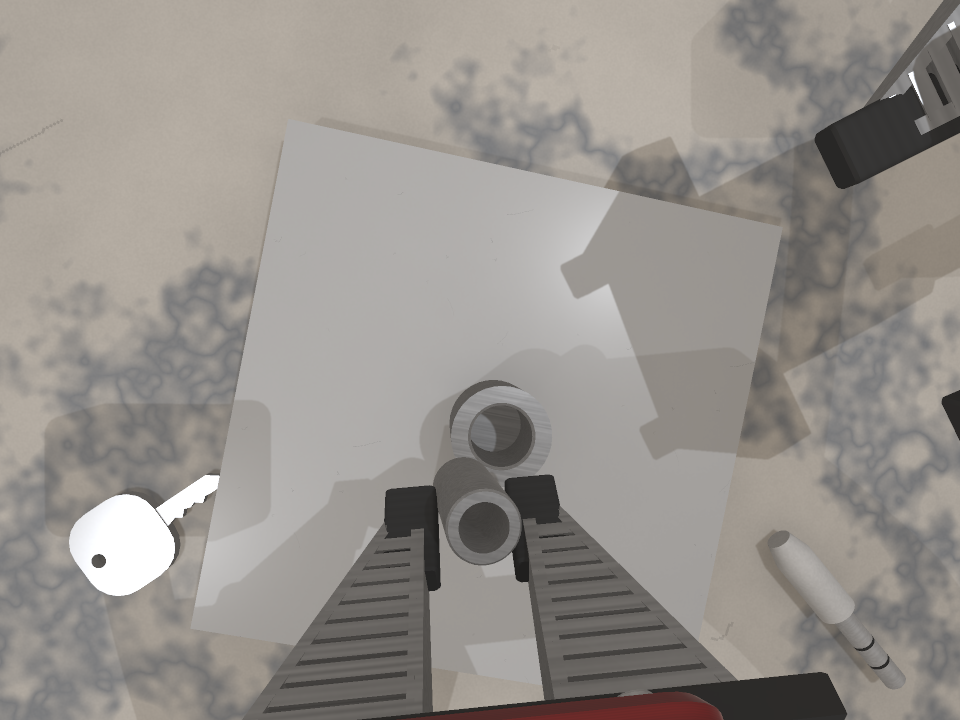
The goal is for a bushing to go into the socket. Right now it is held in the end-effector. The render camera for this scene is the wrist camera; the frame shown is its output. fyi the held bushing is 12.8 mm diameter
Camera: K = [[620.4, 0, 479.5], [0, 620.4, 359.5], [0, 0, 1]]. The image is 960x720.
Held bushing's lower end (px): (462, 487)
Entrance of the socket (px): (501, 436)
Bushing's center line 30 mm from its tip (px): (484, 527)
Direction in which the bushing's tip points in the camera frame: [-0.14, -0.02, 0.99]
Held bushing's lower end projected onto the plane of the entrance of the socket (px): (460, 474)
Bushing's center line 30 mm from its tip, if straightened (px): (469, 529)

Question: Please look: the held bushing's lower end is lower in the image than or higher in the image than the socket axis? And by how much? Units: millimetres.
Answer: Lower, 8.8 mm

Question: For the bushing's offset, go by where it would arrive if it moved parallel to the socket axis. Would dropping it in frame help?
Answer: No

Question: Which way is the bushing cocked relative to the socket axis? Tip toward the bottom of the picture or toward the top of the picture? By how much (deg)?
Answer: Down, 0.4°
